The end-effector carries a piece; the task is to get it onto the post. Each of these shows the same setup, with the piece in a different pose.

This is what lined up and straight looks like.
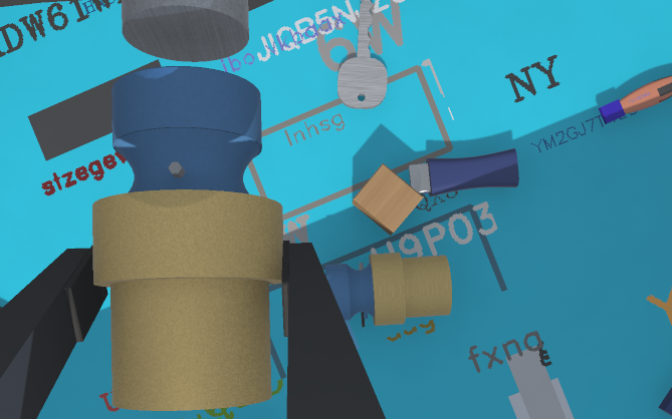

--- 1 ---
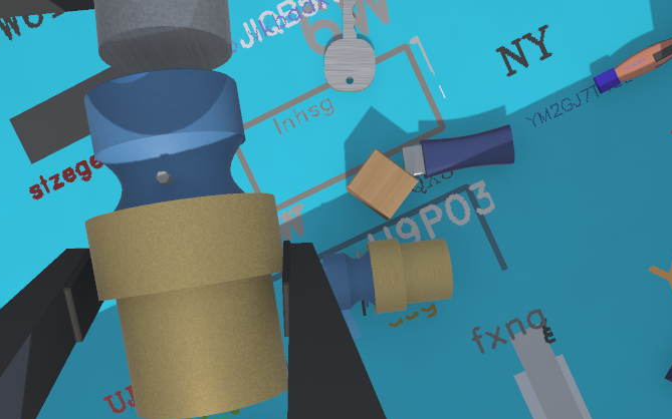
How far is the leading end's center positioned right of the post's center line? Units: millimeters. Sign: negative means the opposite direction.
-1.6

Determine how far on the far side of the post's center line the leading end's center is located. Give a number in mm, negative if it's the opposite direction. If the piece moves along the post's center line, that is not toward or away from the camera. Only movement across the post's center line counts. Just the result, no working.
2.5

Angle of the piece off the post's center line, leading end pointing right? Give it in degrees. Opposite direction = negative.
-5

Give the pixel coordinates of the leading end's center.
(162, 93)

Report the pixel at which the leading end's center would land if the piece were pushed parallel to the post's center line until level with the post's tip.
(159, 59)

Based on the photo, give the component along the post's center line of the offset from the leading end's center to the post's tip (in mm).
6.6

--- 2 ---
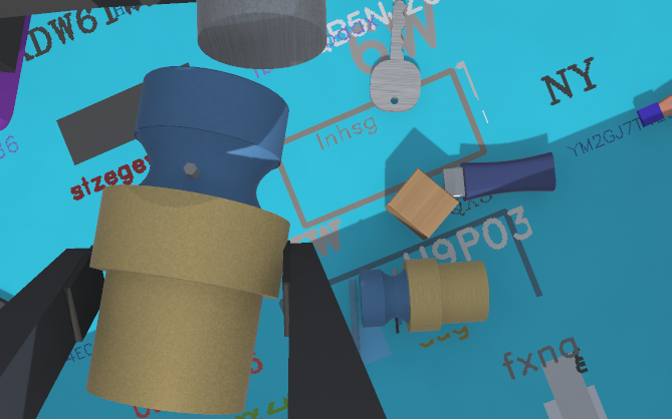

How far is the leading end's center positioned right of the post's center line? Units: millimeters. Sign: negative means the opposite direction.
-9.1

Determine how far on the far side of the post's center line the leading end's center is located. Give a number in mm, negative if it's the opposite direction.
5.1

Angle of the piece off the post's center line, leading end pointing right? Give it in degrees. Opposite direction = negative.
10

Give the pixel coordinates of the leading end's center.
(217, 97)

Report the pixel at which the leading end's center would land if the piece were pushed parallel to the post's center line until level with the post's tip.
(216, 54)

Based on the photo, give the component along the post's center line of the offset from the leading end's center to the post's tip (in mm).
8.8

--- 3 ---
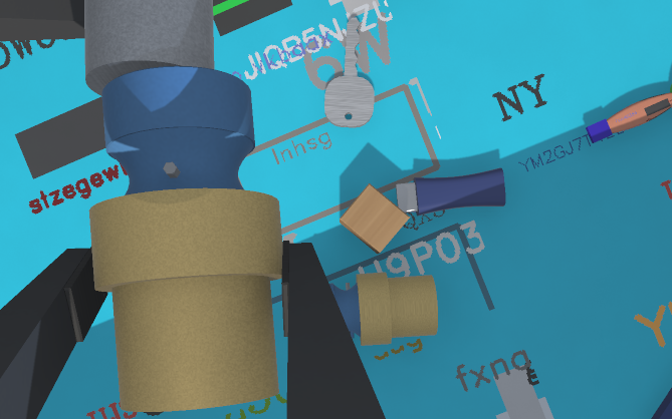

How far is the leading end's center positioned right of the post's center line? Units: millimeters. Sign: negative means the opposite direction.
5.1

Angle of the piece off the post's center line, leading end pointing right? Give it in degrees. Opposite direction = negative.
-3

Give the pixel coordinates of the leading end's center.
(178, 95)

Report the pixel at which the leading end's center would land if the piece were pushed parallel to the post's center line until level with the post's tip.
(177, 85)

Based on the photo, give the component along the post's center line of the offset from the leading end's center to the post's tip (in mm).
1.9

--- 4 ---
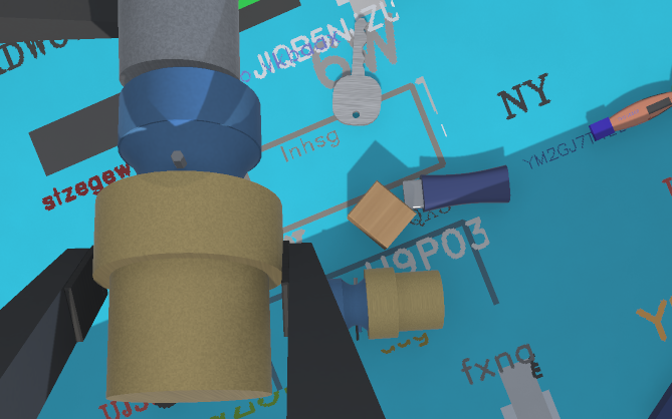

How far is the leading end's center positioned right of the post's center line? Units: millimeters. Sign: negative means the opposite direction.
2.1

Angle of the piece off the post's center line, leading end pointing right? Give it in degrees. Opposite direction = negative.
1

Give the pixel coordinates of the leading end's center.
(191, 105)

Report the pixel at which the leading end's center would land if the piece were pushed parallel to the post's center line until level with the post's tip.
(190, 83)

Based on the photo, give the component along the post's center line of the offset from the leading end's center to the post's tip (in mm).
4.8

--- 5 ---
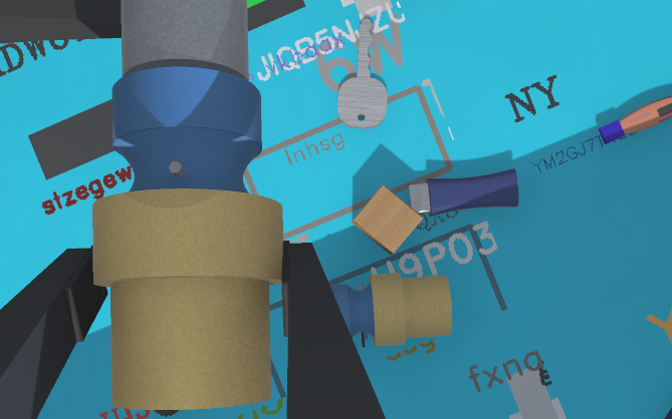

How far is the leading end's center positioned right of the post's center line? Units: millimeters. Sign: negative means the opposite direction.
0.2

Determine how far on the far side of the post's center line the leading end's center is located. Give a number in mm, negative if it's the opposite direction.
-0.1

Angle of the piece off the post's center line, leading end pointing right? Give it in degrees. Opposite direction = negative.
0

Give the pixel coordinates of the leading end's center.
(188, 95)

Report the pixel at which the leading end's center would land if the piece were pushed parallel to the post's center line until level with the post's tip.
(187, 84)

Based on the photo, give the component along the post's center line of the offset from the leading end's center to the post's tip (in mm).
2.1

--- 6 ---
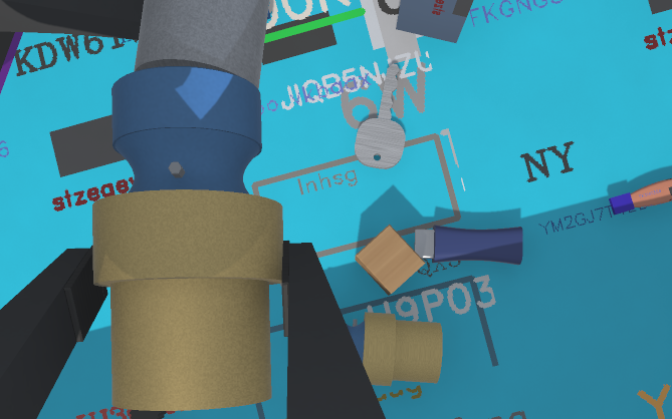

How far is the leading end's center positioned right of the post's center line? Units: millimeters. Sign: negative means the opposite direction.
-1.6

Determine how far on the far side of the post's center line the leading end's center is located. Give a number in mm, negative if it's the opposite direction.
-1.8

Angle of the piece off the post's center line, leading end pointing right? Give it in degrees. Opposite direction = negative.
-8

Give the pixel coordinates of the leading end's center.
(187, 94)

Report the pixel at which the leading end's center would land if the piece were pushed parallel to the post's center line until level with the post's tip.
(189, 83)

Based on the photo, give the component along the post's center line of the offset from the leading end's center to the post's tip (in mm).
2.3

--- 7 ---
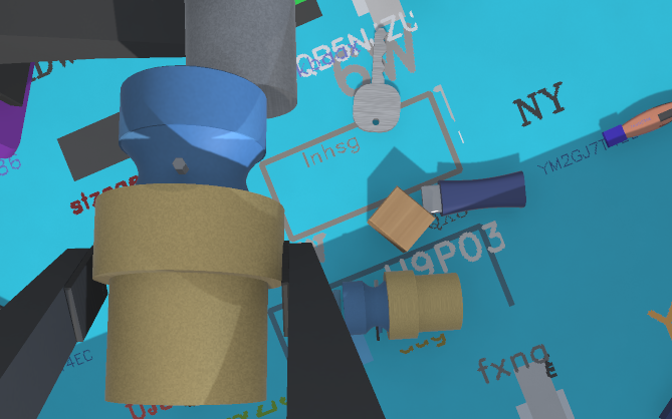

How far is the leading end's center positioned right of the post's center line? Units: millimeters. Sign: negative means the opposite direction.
-10.1

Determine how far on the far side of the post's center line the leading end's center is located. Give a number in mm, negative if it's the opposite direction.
-13.8

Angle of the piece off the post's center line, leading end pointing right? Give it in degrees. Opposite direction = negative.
2

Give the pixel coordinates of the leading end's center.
(195, 97)

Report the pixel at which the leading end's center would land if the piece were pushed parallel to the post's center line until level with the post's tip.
(194, 79)

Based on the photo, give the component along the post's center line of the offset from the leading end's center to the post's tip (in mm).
3.8
